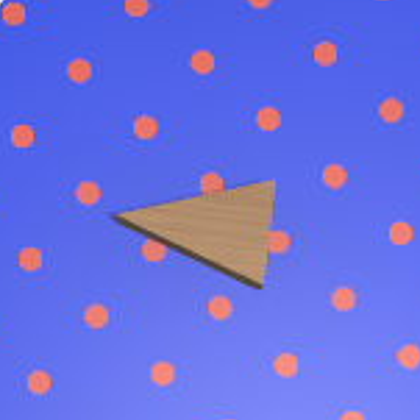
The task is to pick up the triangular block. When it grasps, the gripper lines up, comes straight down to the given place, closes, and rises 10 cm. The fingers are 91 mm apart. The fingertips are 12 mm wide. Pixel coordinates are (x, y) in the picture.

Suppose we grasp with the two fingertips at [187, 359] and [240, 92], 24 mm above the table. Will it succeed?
No
